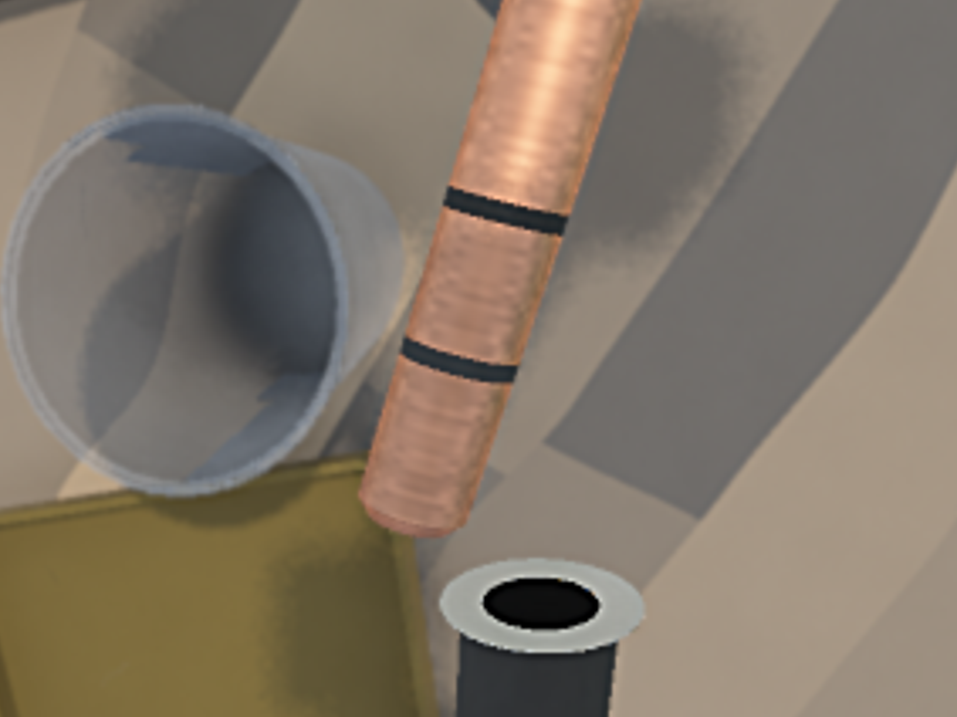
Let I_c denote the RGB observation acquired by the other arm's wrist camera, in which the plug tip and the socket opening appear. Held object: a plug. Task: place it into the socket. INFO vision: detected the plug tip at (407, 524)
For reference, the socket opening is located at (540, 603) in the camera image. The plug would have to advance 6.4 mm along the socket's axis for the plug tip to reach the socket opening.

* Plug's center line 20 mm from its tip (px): (525, 147)
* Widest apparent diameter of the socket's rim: 117 px
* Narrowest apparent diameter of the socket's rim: 53 px
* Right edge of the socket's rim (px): (599, 604)
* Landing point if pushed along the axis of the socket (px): (405, 622)
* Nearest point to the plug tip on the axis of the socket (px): (549, 505)
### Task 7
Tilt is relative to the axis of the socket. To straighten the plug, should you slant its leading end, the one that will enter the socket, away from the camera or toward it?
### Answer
away
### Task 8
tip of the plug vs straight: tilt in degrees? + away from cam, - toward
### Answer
-10°
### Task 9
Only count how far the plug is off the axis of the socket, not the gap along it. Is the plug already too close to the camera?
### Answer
Yes
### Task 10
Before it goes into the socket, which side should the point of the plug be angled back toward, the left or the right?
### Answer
It should be angled back toward the right.
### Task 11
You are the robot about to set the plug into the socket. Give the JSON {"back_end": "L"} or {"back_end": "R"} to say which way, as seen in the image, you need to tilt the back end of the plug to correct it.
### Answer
{"back_end": "L"}
